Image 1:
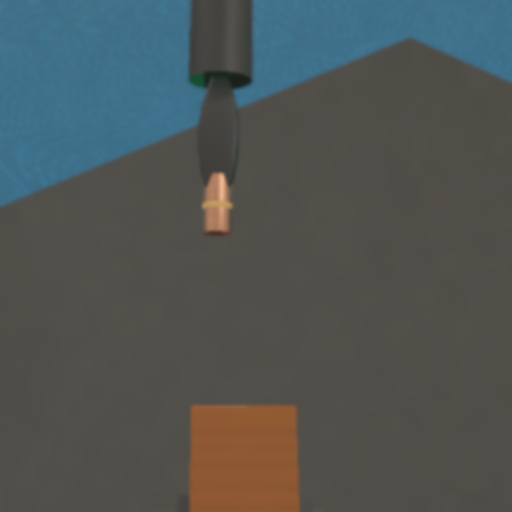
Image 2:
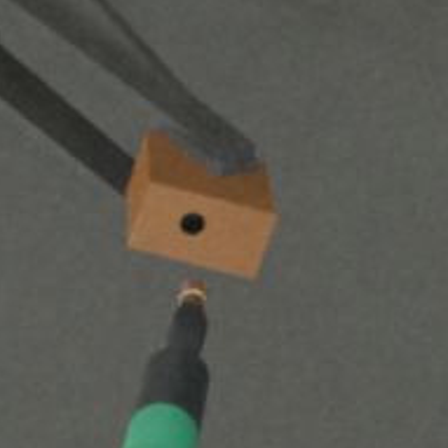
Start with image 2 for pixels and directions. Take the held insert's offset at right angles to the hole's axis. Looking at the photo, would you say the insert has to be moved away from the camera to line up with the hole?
Yes
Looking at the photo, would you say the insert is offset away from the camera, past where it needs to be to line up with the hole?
No
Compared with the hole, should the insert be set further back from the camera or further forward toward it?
Further back
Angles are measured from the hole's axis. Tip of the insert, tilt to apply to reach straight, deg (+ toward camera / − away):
2.7°
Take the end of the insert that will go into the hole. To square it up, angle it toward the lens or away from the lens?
Toward the lens
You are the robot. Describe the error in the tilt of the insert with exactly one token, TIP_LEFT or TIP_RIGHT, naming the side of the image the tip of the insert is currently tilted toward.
TIP_RIGHT
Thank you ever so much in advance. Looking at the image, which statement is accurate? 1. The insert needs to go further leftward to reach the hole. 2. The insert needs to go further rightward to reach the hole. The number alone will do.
2
